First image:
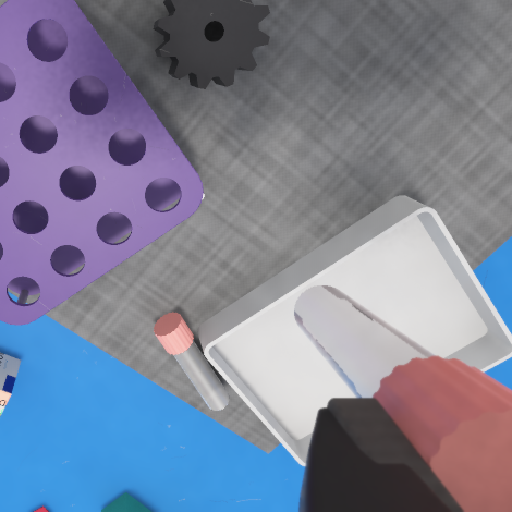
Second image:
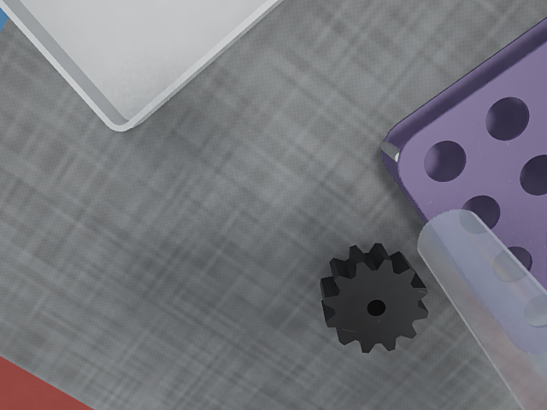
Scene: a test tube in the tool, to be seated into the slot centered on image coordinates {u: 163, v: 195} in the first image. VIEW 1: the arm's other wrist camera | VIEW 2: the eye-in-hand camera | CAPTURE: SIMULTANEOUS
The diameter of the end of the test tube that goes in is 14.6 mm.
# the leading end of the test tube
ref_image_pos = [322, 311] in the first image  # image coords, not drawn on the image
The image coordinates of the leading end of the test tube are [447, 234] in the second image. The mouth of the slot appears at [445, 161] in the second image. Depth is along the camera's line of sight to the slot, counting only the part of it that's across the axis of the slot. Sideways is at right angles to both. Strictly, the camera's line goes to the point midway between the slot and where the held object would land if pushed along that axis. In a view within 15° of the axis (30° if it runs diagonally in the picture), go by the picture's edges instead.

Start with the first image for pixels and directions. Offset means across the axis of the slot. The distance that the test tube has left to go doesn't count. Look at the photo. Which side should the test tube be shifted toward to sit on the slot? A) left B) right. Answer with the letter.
A
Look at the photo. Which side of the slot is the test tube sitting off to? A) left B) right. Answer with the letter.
B
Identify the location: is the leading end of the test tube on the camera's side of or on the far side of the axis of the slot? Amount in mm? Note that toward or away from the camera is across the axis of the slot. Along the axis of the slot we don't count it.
Far side, 18.9 mm
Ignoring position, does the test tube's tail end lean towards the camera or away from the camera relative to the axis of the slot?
Towards
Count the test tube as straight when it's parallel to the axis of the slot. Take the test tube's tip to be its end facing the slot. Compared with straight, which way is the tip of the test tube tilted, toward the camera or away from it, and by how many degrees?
Away from the camera, 19°
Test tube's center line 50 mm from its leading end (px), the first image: [438, 418]
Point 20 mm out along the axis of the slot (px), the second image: [464, 173]
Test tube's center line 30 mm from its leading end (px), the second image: [531, 342]
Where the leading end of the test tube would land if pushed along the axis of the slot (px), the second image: [368, 155]
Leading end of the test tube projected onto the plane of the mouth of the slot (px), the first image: [229, 200]
